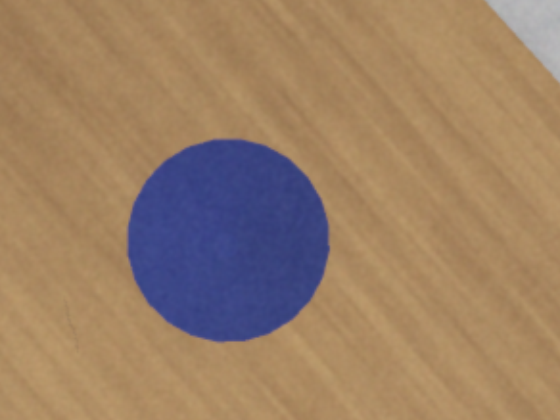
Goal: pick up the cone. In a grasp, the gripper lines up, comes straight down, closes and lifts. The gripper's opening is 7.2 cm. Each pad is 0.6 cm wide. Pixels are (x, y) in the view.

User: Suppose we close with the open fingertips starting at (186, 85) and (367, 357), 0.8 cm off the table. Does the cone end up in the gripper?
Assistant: No.
